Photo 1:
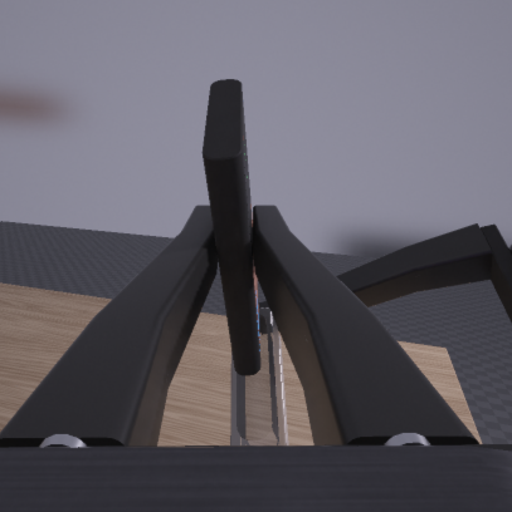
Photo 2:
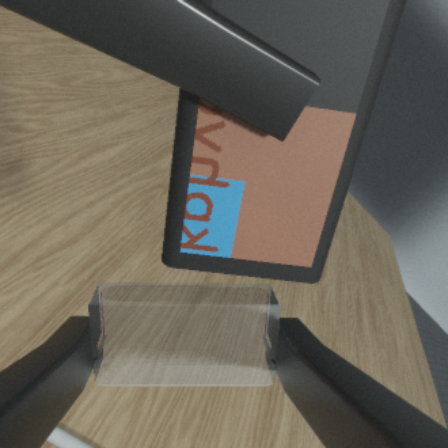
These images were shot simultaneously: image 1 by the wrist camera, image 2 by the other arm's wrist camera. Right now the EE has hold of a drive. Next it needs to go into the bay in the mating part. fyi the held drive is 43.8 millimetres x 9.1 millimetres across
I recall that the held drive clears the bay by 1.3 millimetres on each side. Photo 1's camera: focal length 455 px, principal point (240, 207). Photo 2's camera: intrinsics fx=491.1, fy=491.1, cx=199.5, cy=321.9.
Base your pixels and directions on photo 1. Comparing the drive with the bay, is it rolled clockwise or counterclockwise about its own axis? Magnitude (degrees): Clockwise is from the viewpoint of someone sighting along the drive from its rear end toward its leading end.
1° counterclockwise
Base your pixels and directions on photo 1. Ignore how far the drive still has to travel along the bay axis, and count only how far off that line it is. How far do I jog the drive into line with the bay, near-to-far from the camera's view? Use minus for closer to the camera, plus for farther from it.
-15 mm
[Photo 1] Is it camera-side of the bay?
No.
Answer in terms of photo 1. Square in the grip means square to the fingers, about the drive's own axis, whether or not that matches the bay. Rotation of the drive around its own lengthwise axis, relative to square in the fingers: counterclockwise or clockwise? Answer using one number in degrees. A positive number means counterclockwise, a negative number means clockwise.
0
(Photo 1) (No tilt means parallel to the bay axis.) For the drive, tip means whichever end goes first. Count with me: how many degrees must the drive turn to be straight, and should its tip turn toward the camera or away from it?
4 degrees, away from the camera.
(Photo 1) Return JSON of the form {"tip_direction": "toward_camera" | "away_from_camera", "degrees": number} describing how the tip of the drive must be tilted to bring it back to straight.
{"tip_direction": "away_from_camera", "degrees": 4}
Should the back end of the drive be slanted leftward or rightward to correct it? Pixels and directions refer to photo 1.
It should be slanted leftward.
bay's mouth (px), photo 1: (252, 370)
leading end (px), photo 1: (246, 322)
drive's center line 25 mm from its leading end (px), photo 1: (241, 275)
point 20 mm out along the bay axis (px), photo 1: (241, 343)
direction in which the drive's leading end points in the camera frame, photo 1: [0.08, 0.79, 0.61]
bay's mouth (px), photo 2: (185, 293)
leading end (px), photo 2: (241, 268)
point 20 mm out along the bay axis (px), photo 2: (185, 221)
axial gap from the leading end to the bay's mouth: 7 mm
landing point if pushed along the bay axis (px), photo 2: (239, 292)
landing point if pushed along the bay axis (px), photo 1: (250, 332)
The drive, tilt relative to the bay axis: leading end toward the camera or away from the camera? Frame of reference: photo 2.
away
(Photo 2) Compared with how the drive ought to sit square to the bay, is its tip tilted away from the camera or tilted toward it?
Away from the camera
